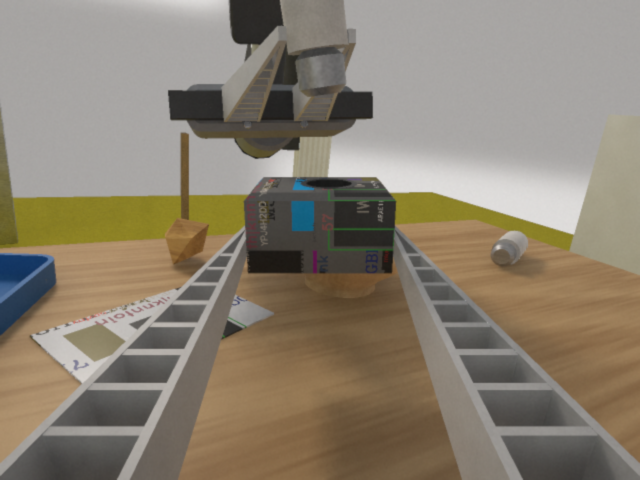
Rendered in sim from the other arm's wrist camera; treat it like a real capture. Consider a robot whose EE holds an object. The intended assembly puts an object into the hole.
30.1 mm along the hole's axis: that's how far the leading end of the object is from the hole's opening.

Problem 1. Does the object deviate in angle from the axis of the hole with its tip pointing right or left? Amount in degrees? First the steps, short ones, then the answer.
Tip at [323, 94]
20 mm back along its center line: [315, 29]
If it were straight, that would be at [324, 29]
The difference has a component of 8.5 px left
At about 3.09 px/mm, that's 8.5 / 3.09 = 2.8 mm
Its back end leans asin(2.8 / 20) = 8° that way, so its tip points right
Answer: Right, 8 degrees
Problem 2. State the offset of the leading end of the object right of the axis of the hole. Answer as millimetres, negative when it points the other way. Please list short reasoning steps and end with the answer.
Tip at [323, 94], hole at [329, 183]
Gap along the axis ≈ 30.1 mm
Pushed straight in, it lands at [323, 183]
Its miss has a component of 5.3 px left
Scale that way ≈ 2.77 px/mm
Offset = 5.3 / 2.77 = 1.9 mm
Answer: -1.9
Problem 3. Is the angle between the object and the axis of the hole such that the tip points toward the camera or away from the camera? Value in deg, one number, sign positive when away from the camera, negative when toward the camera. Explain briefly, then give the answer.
Tip at [323, 94]
20 mm back along its center line: [315, 29]
If it were straight, that would be at [324, 29]
The difference has a component of 0.2 px toward the camera
At about 0.53 px/mm, that's 0.2 / 0.53 = 0.4 mm
Its back end leans asin(0.4 / 20) = 1° that way, so its tip points away from the camera
Answer: 1
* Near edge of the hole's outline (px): [329, 187]
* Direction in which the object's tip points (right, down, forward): [0.14, 0.94, 0.33]
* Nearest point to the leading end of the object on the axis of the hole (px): [329, 94]
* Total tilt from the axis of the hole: 8 degrees
